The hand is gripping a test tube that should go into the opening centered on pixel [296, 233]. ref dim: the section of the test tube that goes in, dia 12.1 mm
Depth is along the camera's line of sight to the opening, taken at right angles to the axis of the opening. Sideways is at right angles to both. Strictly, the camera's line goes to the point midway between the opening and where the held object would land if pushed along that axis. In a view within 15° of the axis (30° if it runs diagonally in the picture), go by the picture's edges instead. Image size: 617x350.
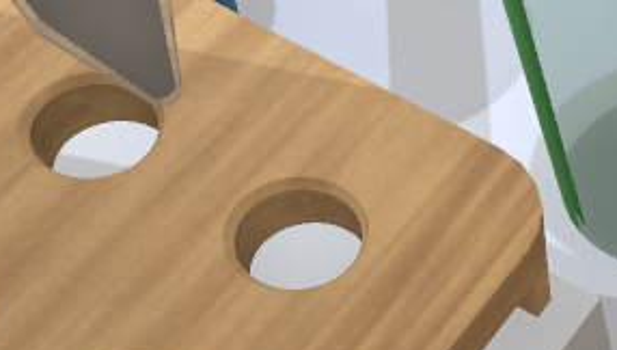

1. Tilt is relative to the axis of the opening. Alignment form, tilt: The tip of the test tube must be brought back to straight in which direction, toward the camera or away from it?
The tip must be brought back 10° away from the camera.
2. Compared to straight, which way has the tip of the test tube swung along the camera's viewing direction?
Toward the camera
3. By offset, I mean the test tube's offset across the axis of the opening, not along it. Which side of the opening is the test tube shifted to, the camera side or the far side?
The far side, 8.7 mm.
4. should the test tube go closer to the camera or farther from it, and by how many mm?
closer to the camera, 8.7 mm
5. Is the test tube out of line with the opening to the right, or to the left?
left
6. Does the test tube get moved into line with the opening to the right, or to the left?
right
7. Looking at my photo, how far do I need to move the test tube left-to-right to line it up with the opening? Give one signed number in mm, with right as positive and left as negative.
+6.0 mm
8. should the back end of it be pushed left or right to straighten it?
right
